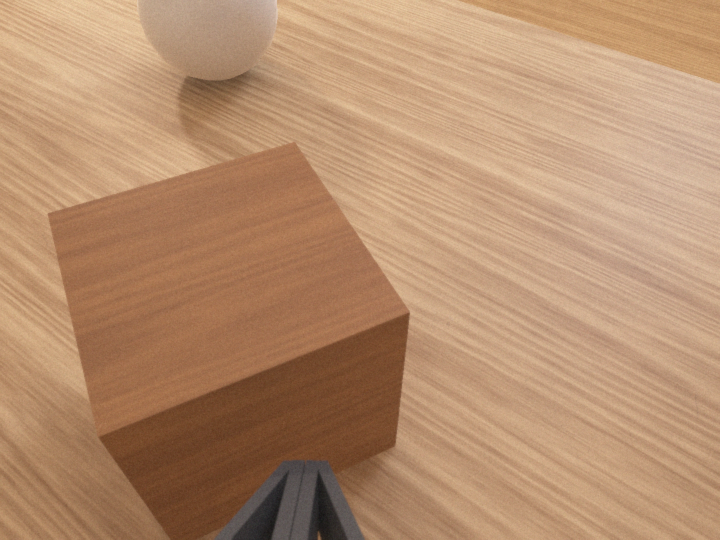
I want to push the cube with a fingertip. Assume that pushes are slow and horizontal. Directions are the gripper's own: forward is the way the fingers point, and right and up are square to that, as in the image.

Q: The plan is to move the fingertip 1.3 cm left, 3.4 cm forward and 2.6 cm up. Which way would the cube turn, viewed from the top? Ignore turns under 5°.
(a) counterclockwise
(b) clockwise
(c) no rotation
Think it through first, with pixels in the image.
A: The push goes from (306, 490) to (261, 311).
In the image, it goes mostly up.
The center of mass is at (237, 340). Projected to the push's height, it's at (227, 304).
The push's line passes right of the center of mass.
Pushing up, right of the center of mass, turns it counterclockwise.
Answer: a

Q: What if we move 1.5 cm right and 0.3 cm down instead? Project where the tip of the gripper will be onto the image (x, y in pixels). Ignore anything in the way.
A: (385, 505)
